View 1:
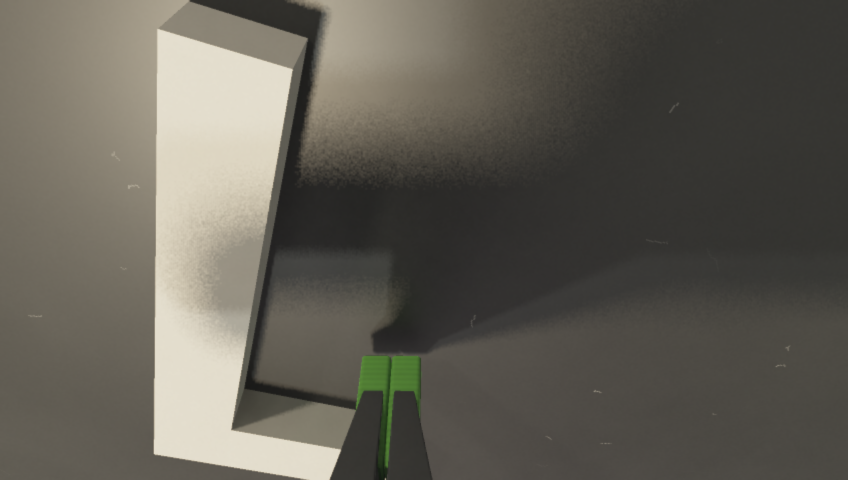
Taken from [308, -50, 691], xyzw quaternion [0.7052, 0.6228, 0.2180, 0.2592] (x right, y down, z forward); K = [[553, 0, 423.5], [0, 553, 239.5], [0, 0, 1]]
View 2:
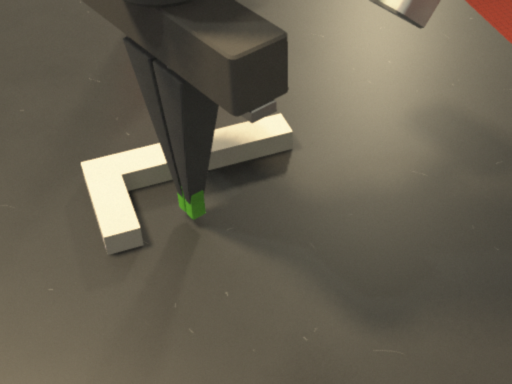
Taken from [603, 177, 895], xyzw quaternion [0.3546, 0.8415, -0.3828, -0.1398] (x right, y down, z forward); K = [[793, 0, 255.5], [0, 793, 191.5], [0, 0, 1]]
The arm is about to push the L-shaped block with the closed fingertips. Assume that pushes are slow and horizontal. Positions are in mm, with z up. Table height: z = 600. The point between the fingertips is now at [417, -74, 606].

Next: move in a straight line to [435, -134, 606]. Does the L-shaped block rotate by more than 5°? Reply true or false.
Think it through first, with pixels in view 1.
The push goes from [392, 365] to [189, 420].
In view 1, it goes mostly left.
The center of mass is at [245, 344].
The push's line passes below the center of mass.
Pushing left, below the center of mass, turns it clockwise.
Answer: true
